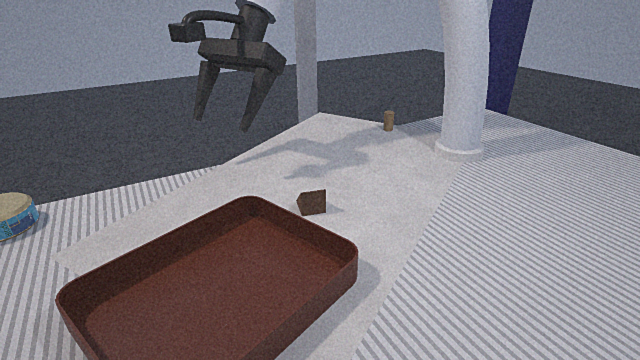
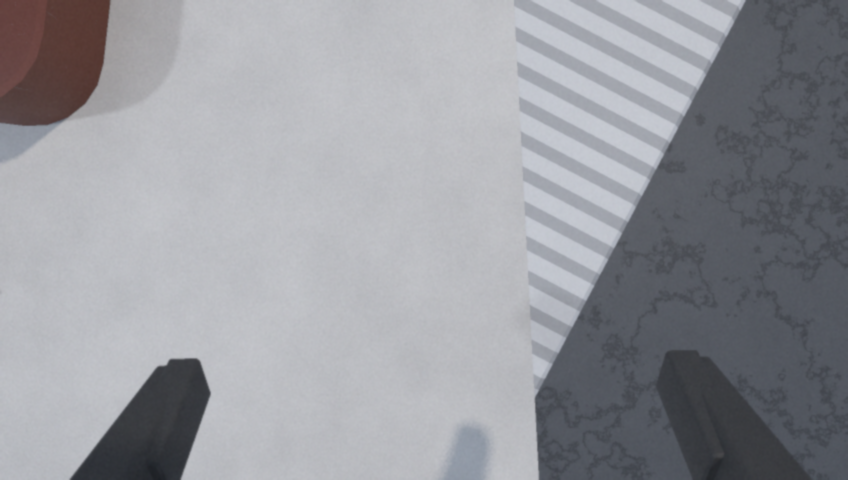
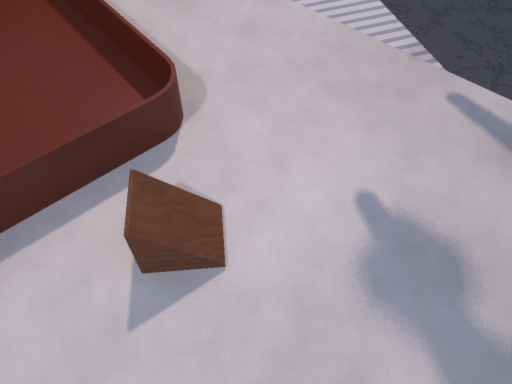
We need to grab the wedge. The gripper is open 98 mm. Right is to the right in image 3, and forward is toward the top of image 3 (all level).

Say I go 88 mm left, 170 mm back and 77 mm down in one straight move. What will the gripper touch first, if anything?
Nothing
